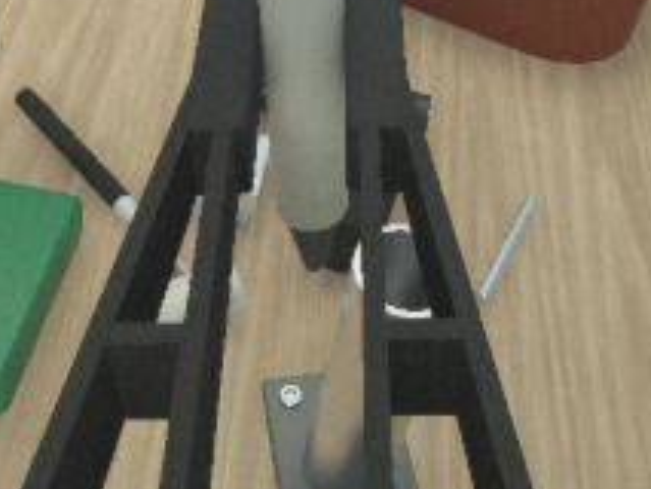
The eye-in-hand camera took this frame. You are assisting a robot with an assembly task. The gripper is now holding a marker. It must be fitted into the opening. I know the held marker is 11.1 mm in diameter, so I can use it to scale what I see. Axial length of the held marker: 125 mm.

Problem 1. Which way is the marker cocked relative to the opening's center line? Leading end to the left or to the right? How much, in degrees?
right, 10 deg
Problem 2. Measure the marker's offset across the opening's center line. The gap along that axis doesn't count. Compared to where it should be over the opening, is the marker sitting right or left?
left
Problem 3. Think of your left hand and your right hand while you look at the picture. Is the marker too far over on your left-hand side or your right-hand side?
It's too far over on the left-hand side.
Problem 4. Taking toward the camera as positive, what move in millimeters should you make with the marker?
-14.7 mm
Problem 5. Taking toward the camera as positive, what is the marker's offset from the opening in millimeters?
14.7 mm
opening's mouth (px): (407, 269)
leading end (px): (315, 282)
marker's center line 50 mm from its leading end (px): (303, 44)
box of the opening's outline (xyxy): [360, 229, 454, 311]
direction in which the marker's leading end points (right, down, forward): [0.01, 0.80, 0.59]
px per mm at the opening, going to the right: 5.7
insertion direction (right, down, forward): [-0.16, 0.77, 0.62]
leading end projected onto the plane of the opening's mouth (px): (308, 315)
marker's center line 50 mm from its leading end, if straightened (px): (365, 59)
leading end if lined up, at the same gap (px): (417, 236)
